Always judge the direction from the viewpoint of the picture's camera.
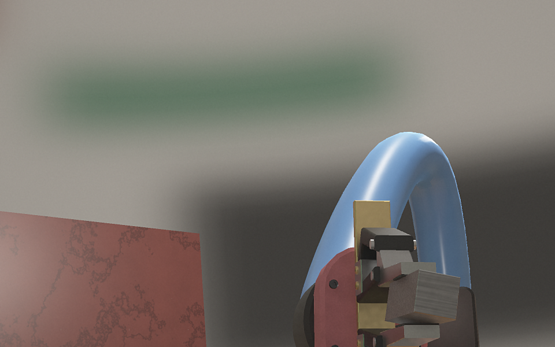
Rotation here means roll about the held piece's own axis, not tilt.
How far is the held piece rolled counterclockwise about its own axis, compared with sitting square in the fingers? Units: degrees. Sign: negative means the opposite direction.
-10

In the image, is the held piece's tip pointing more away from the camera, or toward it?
Toward
